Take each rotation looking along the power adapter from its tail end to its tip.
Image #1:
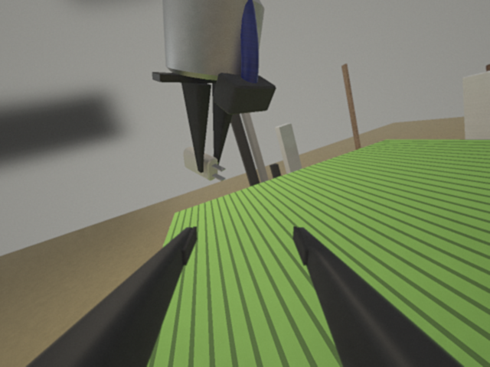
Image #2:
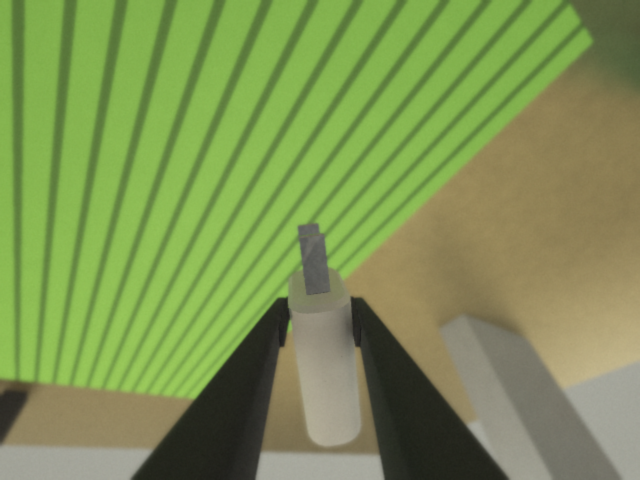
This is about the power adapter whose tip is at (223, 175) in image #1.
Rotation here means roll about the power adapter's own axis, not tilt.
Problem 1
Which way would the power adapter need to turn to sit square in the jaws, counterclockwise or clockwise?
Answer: counterclockwise

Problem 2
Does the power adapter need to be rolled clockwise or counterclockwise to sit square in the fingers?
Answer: counterclockwise

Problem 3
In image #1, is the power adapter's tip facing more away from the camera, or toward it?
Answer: toward
